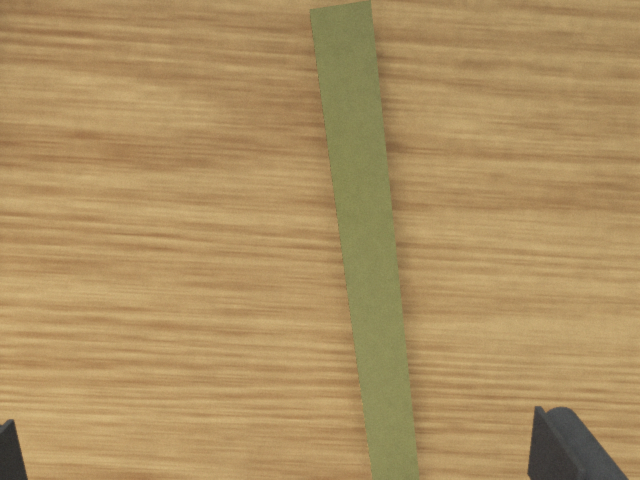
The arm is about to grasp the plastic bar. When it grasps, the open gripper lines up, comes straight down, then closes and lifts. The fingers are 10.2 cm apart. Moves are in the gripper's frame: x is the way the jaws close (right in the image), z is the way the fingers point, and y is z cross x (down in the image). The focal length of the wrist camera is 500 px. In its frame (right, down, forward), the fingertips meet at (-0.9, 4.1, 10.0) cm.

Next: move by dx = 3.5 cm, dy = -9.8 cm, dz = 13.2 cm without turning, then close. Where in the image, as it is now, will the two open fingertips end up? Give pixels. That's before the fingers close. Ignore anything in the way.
(249, 16) and (505, 9)

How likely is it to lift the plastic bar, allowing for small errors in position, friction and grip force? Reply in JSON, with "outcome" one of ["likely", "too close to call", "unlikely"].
{"outcome": "likely"}

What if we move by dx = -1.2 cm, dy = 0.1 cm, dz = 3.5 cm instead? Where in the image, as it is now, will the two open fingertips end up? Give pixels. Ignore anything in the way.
(50, 367) and (431, 358)

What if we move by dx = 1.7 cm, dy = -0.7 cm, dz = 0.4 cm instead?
(109, 408) and (606, 395)

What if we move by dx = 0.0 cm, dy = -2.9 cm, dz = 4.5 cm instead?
(95, 248) and (472, 238)
